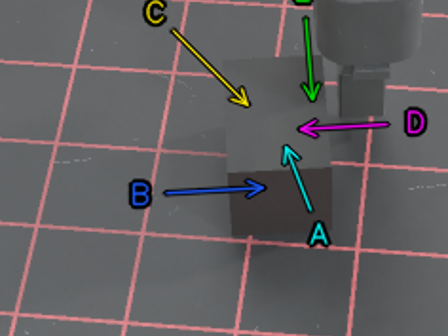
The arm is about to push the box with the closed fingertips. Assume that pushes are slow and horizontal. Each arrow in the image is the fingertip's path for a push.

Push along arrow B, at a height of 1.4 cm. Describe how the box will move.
It slides, and turns counterclockwise by about 25° (seen from above).

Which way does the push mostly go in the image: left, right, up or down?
right

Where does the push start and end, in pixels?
From [166, 193] to [262, 187]
